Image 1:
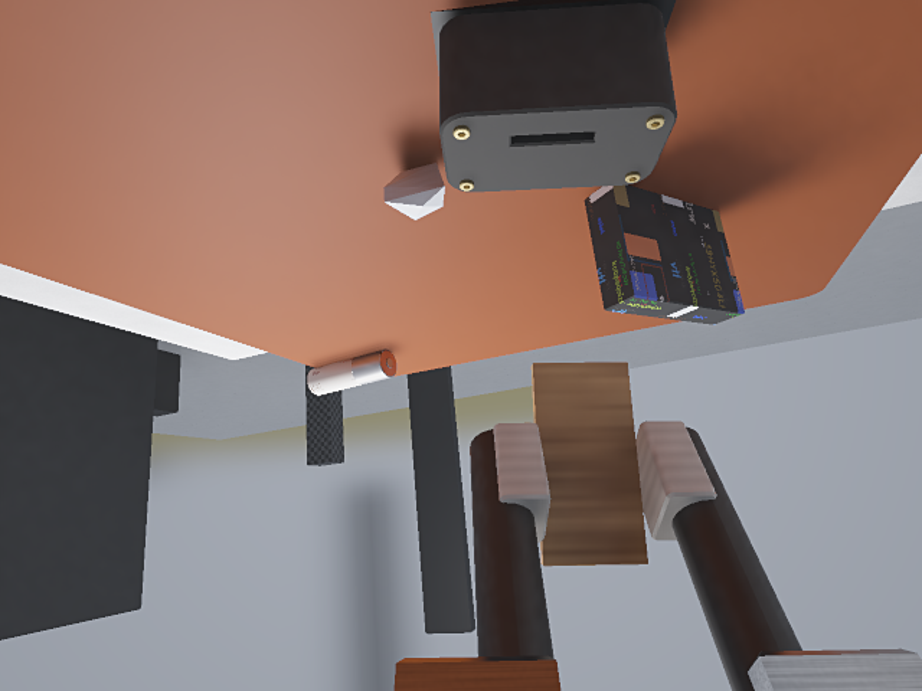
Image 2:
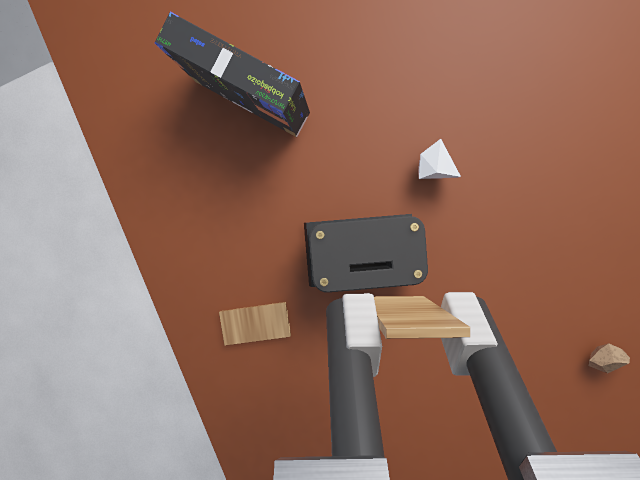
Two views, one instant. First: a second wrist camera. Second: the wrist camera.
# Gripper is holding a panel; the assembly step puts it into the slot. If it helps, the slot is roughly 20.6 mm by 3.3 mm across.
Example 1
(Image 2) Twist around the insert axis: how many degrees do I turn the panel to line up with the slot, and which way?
4°, counterclockwise
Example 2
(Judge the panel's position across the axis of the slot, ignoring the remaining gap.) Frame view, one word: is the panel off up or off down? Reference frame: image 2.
down
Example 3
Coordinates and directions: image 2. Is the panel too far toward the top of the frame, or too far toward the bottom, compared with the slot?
Too far toward the bottom
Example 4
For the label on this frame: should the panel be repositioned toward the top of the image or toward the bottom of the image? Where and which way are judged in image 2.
Top
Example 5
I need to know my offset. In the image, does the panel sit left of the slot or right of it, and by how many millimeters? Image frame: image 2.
Left of it, 1.0 mm
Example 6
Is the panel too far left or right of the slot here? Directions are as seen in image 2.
left
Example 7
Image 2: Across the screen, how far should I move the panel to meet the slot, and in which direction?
1.0 mm to the right
